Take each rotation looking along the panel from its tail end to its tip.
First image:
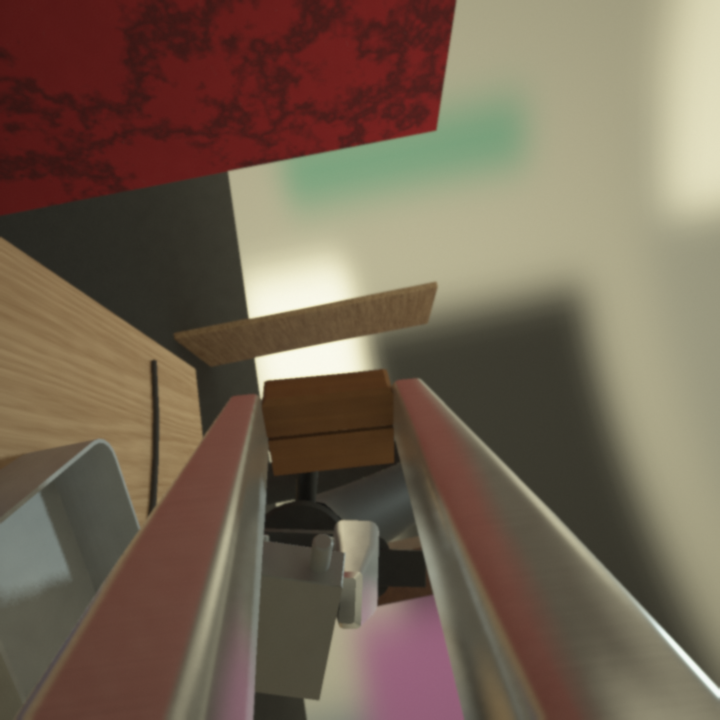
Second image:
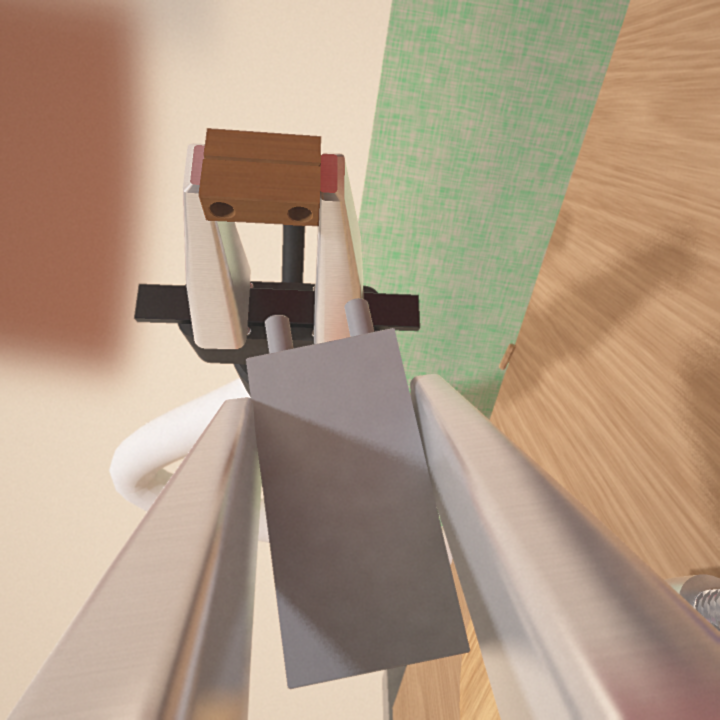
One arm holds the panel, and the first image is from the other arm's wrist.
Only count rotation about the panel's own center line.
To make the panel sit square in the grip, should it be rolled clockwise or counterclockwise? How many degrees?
5° clockwise
